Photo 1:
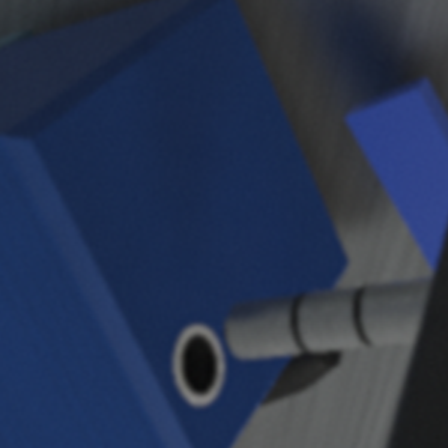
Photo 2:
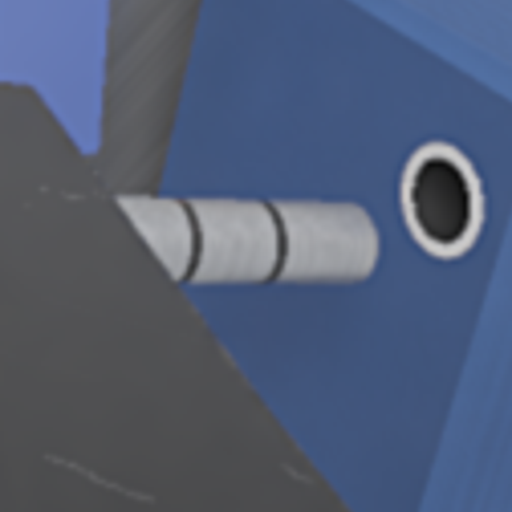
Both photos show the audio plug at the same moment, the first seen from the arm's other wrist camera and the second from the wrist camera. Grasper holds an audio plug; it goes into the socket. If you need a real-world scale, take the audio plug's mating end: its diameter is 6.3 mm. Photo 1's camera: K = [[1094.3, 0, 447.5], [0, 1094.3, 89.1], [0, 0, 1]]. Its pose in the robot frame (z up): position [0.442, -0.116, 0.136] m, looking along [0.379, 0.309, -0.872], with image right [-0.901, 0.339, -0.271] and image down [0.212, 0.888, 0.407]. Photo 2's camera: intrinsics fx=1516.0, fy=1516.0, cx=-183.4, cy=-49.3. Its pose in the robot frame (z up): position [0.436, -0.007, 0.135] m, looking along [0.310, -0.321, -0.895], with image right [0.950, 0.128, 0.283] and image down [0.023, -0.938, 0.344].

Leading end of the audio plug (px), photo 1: (235, 331)
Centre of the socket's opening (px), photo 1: (199, 364)
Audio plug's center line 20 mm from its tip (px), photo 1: (395, 311)
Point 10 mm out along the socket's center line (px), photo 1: (272, 354)
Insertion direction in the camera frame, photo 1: [-0.90, 0.21, 0.38]
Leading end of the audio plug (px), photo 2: (359, 243)
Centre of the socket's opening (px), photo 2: (440, 200)
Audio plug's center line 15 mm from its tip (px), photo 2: (196, 240)
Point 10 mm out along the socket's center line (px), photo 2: (336, 203)
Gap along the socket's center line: 6.7 mm
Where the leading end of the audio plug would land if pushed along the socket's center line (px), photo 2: (429, 240)
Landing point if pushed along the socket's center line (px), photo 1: (186, 338)
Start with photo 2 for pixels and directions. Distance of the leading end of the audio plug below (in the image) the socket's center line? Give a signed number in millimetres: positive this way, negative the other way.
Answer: 3.1
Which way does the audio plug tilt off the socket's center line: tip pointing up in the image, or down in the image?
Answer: Down
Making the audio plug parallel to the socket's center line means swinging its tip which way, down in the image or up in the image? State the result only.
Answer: Up
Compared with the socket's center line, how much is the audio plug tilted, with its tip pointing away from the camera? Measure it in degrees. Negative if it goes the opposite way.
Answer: 1
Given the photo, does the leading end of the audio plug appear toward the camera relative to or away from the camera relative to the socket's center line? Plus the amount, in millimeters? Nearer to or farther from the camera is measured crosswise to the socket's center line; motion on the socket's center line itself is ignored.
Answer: Away, 1.9 mm
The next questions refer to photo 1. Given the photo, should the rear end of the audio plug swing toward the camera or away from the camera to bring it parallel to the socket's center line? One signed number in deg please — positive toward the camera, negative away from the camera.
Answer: 2
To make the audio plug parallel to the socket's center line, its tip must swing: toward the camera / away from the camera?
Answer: Away
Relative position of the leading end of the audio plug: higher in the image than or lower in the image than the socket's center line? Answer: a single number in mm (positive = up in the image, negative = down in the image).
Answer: 3.1
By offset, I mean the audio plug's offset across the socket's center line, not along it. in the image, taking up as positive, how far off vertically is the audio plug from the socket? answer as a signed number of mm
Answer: +3.1 mm
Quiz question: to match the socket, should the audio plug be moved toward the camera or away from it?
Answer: Away from it
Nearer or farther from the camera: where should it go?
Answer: farther
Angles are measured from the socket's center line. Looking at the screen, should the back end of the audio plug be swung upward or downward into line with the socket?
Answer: upward
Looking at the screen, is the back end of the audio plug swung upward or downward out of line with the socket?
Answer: downward
